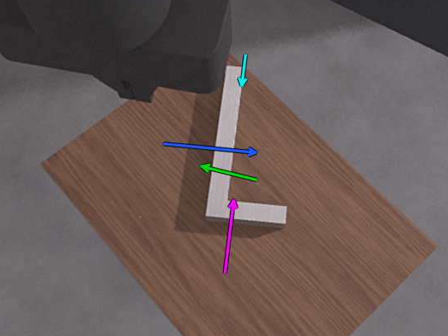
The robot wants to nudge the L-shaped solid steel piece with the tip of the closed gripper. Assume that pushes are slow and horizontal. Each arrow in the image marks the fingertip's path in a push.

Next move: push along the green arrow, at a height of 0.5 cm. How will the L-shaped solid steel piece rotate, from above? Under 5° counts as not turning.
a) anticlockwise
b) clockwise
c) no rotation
b
